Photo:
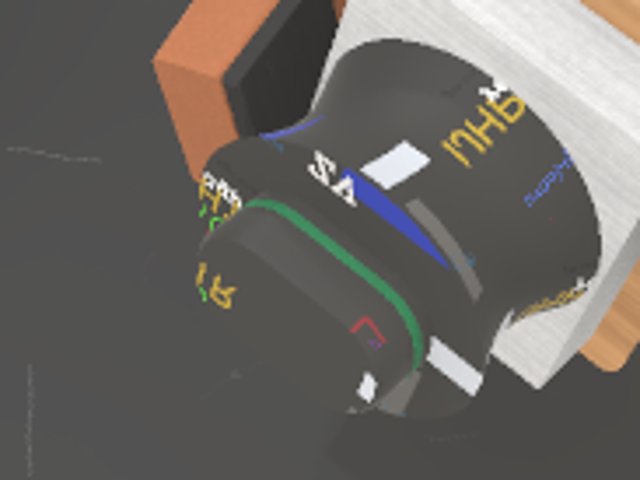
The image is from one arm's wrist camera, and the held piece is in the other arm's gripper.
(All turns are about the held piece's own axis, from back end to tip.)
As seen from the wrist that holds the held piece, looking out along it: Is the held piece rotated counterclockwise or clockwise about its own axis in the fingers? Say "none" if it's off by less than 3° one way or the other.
counterclockwise
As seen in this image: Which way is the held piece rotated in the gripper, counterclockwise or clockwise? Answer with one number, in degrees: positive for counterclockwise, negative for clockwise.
-20
